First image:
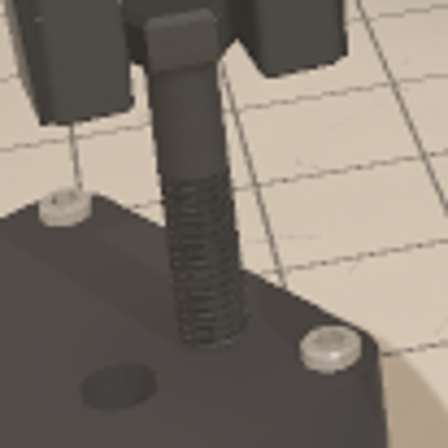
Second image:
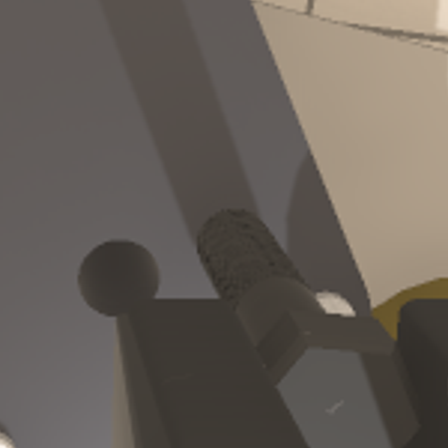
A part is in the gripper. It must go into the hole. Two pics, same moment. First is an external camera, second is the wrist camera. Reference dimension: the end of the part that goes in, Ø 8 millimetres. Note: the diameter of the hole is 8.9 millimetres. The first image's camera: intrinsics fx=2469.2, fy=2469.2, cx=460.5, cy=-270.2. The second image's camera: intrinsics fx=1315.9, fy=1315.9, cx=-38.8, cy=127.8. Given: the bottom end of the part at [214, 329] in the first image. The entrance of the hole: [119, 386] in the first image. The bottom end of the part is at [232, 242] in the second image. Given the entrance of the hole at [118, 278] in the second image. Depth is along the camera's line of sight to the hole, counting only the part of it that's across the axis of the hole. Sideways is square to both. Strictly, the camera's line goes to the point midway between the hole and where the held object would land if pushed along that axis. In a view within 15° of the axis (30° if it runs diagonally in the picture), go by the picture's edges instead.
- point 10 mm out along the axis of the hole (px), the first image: [107, 304]
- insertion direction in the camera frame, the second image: [0.00, -0.24, 0.97]
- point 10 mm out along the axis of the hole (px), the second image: [130, 313]
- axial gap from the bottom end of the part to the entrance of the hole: 1 mm

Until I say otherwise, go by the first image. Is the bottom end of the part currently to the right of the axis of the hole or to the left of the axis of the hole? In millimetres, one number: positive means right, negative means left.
11

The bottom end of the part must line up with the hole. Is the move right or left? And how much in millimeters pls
11 mm left
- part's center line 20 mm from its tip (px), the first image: [193, 167]
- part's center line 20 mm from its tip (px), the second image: [275, 314]
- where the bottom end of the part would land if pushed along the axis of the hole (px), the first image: [215, 338]
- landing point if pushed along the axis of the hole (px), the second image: [230, 239]

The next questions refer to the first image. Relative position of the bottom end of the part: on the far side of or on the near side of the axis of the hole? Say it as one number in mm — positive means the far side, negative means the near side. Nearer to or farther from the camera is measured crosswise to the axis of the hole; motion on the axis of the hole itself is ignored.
6
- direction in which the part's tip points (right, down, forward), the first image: [0.08, 0.94, 0.32]
